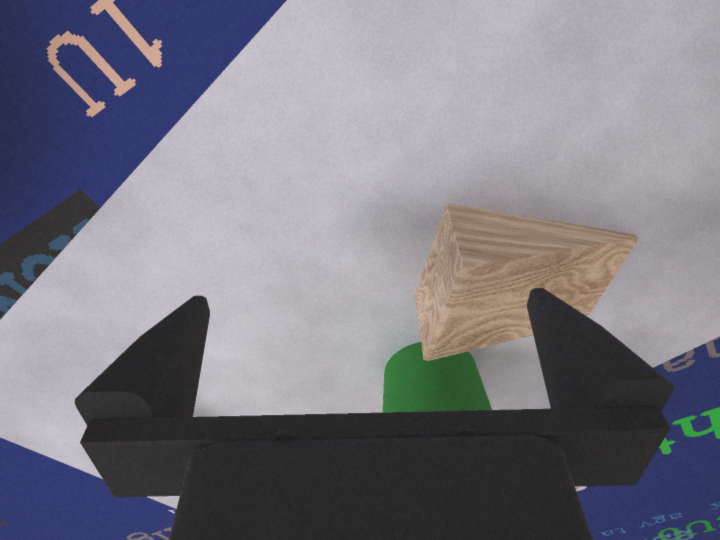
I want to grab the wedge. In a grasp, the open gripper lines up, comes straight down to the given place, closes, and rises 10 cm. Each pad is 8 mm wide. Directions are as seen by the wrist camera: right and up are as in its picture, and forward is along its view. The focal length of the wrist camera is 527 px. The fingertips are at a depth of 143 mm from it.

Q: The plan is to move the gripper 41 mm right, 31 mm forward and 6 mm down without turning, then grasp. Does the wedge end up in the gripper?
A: No.
